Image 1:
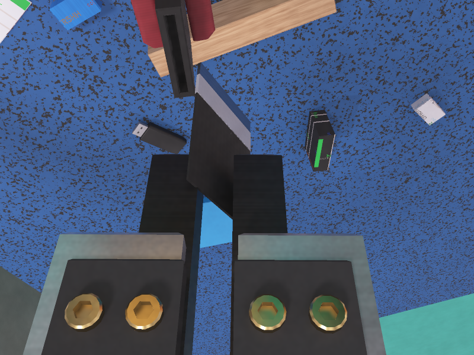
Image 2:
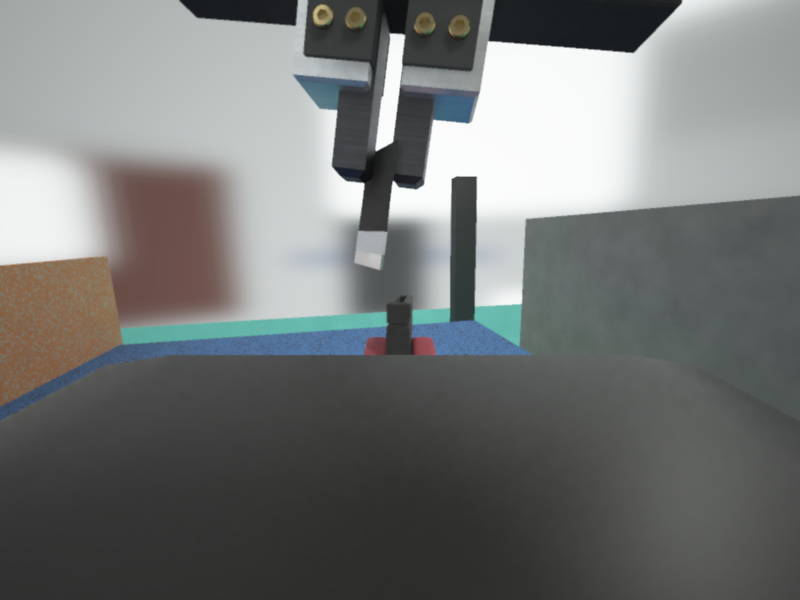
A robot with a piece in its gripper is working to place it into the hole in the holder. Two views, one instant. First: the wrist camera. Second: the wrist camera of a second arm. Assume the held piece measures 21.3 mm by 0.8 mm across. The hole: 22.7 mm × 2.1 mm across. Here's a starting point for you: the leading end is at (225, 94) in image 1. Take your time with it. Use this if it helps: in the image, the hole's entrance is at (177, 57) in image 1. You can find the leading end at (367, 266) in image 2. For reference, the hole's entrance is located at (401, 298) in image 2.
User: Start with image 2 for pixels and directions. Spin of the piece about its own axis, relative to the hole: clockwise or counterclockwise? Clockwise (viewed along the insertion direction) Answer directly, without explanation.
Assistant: Counterclockwise
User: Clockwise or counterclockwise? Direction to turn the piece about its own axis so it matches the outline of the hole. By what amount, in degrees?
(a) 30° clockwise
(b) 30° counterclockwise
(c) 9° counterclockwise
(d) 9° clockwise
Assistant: a
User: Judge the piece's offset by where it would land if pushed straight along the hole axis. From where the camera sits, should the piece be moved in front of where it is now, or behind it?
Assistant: in front
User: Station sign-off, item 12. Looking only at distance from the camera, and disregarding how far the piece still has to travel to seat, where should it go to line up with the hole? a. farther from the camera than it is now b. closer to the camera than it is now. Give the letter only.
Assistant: b
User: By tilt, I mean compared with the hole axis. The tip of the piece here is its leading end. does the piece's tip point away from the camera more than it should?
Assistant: yes
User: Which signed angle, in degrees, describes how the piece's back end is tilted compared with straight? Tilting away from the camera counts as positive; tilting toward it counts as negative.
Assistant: -4°
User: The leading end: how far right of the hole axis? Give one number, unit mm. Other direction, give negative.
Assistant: -9.8
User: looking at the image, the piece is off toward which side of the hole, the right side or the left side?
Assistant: the left side
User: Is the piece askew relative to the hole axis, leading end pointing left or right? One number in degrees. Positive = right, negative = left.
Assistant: -7
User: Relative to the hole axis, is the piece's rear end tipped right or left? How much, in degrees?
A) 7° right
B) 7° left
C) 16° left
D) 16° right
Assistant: A
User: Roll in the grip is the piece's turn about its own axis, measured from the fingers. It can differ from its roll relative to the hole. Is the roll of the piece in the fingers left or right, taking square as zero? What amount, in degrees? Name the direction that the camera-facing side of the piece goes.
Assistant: 32° right
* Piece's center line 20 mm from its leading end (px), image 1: (223, 157)
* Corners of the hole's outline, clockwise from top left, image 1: (164, 16), (174, 15), (188, 92), (180, 93)
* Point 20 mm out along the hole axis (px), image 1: (181, 118)
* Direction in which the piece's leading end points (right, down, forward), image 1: [0.01, -0.78, 0.62]
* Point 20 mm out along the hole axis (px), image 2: (402, 225)
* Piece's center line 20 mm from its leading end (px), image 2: (375, 196)
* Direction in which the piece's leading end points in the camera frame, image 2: [-0.13, 0.98, 0.14]
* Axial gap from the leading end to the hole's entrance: 8.9 mm
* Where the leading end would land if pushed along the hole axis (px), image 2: (367, 296)
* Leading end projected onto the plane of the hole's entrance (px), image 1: (222, 70)
